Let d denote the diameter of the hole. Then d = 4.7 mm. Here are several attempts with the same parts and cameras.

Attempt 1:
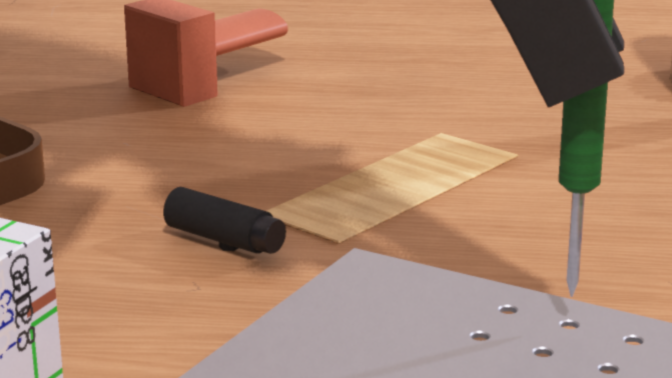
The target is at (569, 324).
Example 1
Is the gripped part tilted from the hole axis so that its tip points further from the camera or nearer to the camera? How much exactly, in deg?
0 degrees
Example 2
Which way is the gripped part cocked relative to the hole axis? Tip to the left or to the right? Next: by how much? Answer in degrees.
0 degrees

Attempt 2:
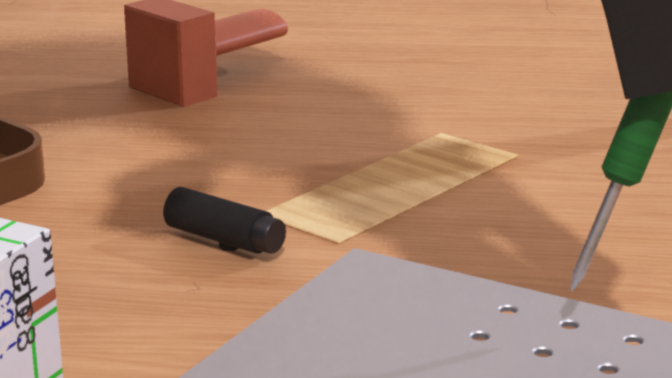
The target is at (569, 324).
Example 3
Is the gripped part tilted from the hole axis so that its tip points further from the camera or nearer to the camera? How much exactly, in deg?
15 degrees nearer
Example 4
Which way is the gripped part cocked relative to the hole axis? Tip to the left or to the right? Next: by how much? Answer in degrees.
18 degrees left

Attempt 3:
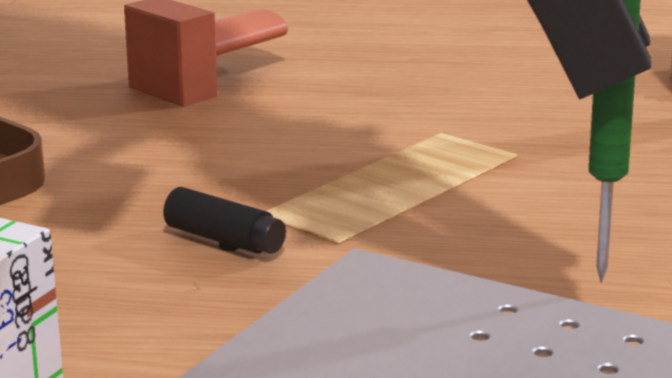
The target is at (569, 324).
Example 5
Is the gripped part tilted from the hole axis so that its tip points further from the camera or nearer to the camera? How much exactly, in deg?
2 degrees nearer
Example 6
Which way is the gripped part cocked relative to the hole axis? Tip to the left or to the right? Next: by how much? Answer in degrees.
1 degree right

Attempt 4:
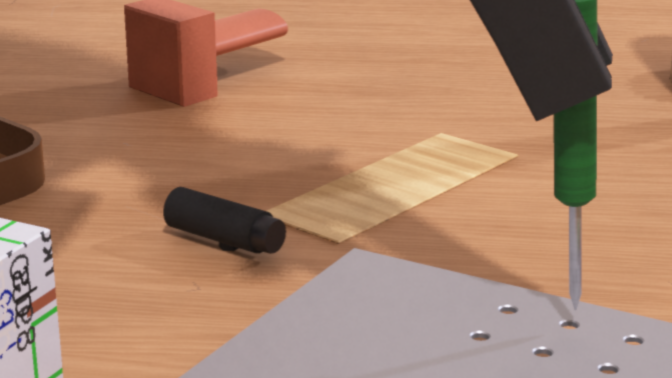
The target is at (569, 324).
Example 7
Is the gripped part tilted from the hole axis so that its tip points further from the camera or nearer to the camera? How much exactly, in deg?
0 degrees
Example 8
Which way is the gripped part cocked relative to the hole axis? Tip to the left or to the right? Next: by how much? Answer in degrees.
4 degrees right

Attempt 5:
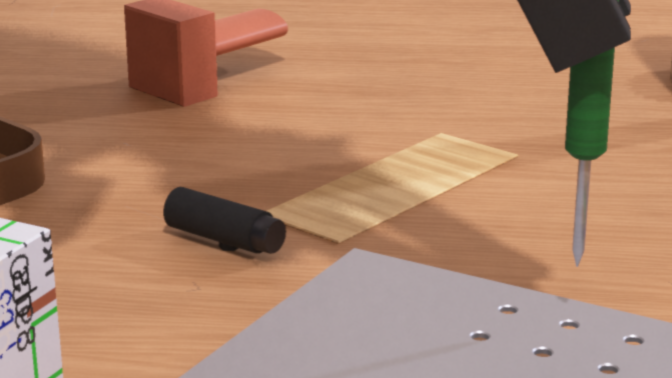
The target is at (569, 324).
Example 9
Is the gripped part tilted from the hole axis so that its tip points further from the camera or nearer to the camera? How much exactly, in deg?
2 degrees nearer
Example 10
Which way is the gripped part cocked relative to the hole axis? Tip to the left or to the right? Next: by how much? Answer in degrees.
0 degrees

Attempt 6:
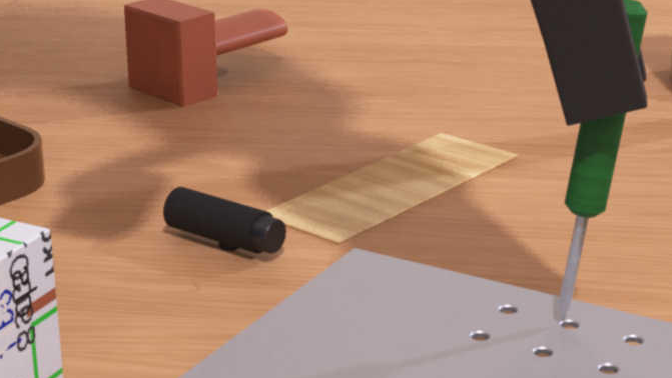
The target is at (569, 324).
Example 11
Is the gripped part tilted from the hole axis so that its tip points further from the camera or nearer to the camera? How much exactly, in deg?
5 degrees nearer
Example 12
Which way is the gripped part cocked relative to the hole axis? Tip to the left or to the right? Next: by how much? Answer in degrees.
7 degrees left

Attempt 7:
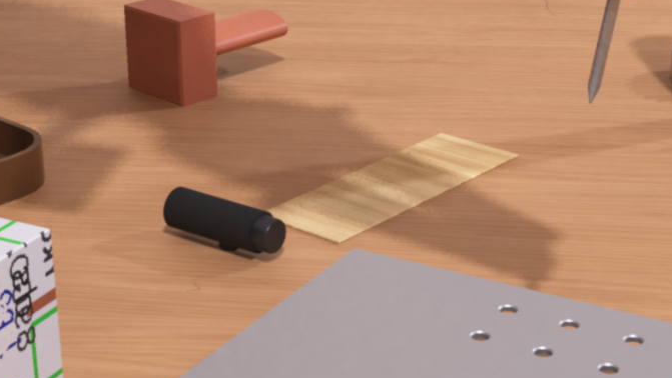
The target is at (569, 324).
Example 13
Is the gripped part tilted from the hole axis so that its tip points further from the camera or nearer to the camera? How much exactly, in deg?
3 degrees further
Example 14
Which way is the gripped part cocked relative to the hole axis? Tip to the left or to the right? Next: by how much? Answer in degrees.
8 degrees left

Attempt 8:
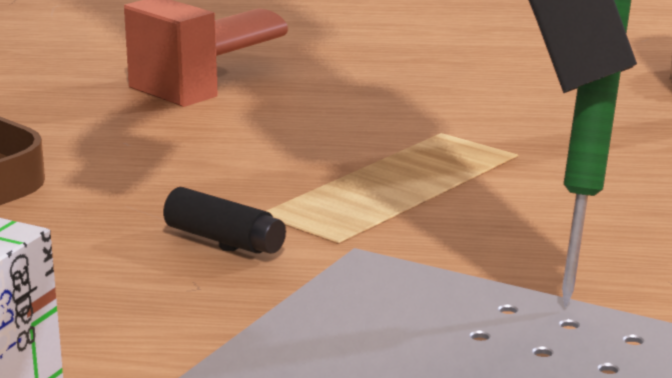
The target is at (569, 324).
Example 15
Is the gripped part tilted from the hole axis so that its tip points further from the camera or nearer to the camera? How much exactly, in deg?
20 degrees nearer
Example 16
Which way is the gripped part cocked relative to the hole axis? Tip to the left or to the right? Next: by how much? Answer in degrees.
4 degrees left
